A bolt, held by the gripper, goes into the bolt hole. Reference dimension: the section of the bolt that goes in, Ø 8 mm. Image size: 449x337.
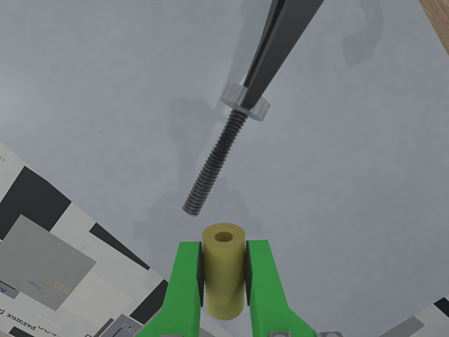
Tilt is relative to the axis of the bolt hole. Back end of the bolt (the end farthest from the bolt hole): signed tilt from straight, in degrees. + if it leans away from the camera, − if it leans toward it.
7°

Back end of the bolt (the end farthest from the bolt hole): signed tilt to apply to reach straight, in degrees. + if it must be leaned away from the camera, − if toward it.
-7°

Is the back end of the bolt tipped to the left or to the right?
right

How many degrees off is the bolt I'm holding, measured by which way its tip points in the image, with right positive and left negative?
-29°
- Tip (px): (189, 212)
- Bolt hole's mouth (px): (223, 234)
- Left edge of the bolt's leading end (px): (181, 208)
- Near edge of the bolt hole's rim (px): (224, 240)
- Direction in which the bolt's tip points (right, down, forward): [-0.46, 0.88, 0.12]
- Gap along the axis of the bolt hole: 11 mm
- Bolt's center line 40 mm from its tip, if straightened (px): (182, 116)
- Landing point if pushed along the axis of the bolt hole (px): (191, 234)
